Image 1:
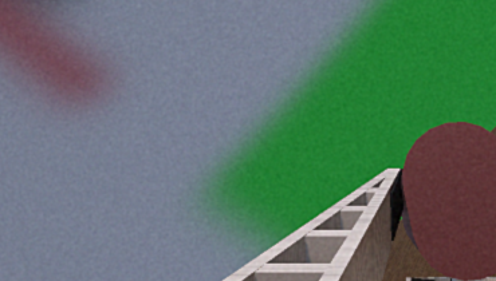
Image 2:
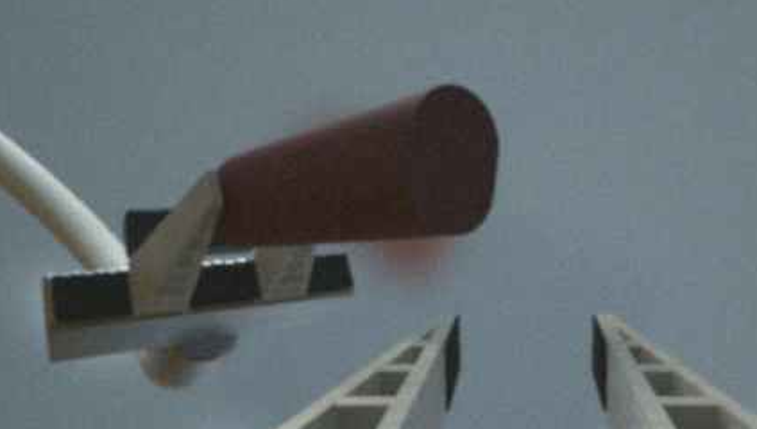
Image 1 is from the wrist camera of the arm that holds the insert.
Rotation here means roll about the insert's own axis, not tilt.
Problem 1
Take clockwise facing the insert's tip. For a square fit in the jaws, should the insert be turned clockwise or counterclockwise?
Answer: counterclockwise
